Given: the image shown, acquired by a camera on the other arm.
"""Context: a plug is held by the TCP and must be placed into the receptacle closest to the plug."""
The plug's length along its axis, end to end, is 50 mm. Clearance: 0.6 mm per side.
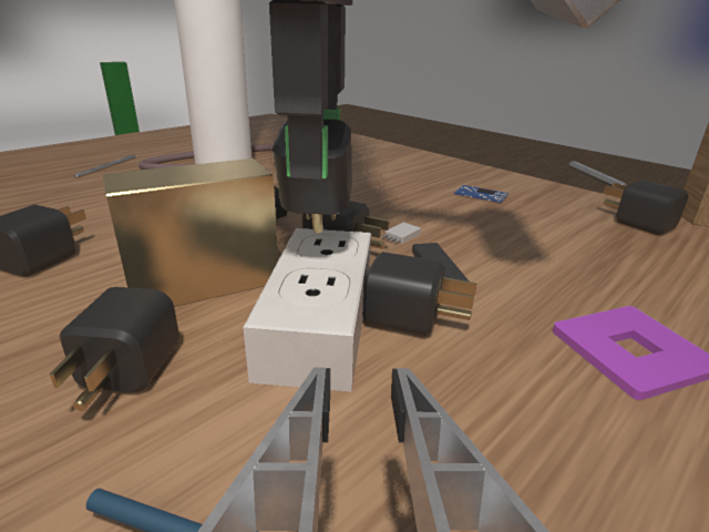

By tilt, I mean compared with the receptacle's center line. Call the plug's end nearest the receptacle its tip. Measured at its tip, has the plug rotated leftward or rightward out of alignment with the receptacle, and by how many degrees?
Rightward, 3°
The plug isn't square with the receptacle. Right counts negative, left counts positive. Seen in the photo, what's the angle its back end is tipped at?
3°
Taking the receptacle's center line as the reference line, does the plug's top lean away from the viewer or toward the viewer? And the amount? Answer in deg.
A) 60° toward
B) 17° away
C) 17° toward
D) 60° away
C
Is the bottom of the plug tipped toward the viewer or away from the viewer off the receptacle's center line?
Away
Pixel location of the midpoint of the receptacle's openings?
[328, 247]
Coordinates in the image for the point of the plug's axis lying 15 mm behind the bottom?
[317, 199]
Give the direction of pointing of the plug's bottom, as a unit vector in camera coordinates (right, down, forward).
[0.02, 0.70, 0.71]
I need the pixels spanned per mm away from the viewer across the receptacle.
0.8
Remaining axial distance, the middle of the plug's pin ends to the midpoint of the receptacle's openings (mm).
13 mm
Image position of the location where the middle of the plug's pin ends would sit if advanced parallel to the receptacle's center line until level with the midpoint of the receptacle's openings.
[320, 246]
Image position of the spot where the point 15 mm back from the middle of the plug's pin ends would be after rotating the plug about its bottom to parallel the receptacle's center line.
[319, 194]
